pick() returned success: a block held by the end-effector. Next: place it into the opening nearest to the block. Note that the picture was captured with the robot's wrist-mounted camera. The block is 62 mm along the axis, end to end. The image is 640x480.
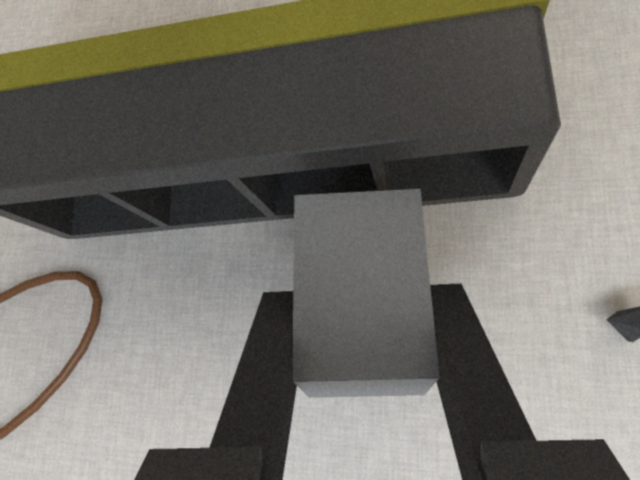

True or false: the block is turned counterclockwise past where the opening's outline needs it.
False

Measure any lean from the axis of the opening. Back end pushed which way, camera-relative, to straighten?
Away from the camera.

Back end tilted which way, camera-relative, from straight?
Toward the camera.

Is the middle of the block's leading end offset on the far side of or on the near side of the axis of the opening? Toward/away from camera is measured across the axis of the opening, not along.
Near side

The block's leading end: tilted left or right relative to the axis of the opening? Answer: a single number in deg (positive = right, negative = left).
+1

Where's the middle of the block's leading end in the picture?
x=358, y=218

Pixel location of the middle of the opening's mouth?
x=316, y=193

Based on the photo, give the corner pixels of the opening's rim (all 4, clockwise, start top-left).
x=238, y=178, x=369, y=163, x=381, y=205, x=275, y=215

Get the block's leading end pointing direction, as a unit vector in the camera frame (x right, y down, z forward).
[-0.01, -0.92, 0.39]

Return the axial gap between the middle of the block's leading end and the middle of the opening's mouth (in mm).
15

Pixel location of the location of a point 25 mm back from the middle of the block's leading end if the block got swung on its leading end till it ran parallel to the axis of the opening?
x=361, y=284

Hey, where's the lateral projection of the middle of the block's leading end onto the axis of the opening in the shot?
x=317, y=227

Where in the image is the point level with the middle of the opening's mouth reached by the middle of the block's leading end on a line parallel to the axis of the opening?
x=356, y=182

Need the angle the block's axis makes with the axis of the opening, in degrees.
9
